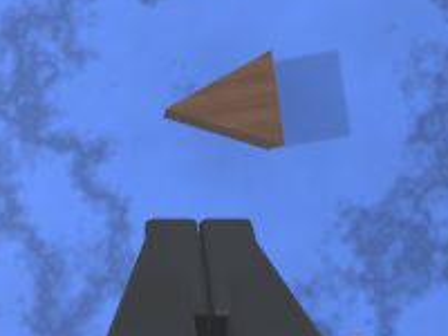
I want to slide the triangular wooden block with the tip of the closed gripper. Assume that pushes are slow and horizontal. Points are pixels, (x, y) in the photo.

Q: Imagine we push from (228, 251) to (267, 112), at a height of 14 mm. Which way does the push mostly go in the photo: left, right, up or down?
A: up

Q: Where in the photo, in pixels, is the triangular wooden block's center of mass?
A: (234, 106)

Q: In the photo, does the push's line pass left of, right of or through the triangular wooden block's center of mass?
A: Right of it

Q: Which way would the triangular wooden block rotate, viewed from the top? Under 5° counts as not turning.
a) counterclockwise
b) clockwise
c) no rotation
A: a
